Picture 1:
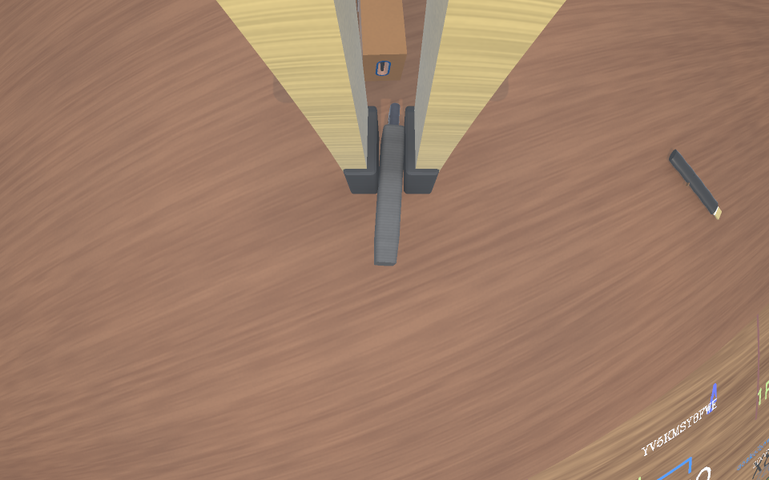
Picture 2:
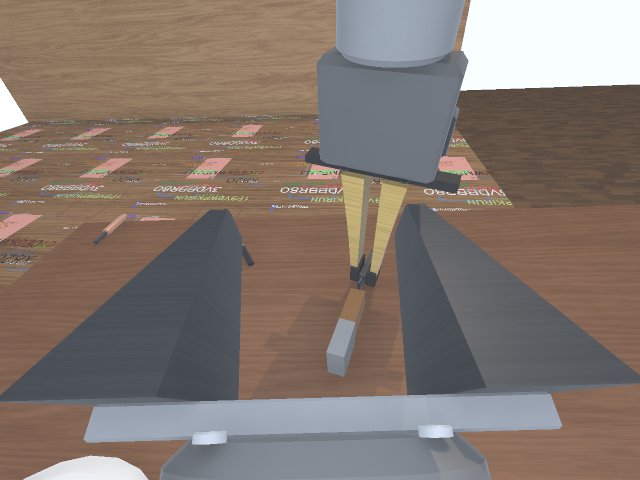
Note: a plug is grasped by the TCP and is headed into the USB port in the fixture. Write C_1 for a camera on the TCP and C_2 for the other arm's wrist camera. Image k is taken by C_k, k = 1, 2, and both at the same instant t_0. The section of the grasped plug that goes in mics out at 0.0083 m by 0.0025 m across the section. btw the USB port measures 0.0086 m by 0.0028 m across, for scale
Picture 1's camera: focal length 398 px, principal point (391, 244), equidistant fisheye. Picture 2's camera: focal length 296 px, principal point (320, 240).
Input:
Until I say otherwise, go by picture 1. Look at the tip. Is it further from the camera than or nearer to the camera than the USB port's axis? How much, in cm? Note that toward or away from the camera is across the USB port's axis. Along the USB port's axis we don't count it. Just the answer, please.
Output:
0.11 cm further
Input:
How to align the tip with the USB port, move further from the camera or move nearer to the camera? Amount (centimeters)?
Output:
0.11 cm nearer
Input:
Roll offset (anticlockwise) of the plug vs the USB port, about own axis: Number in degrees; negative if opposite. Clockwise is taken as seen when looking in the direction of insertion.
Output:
-1
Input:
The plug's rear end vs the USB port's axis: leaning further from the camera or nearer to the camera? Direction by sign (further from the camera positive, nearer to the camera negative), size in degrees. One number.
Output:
-8
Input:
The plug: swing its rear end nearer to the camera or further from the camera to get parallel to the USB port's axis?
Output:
further
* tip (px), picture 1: (394, 109)
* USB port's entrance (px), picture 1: (383, 68)
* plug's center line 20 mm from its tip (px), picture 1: (389, 180)
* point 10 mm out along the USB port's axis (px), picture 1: (385, 102)
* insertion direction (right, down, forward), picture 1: [-0.06, -1.00, 0.00]
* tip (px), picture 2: (358, 286)
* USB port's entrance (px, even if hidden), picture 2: (357, 297)
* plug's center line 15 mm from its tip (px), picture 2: (365, 272)
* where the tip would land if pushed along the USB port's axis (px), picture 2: (354, 297)
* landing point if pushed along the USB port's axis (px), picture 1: (391, 69)
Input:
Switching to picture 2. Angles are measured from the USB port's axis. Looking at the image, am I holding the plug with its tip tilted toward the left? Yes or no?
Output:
Yes
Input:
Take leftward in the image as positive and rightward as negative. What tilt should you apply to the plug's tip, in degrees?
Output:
-6°
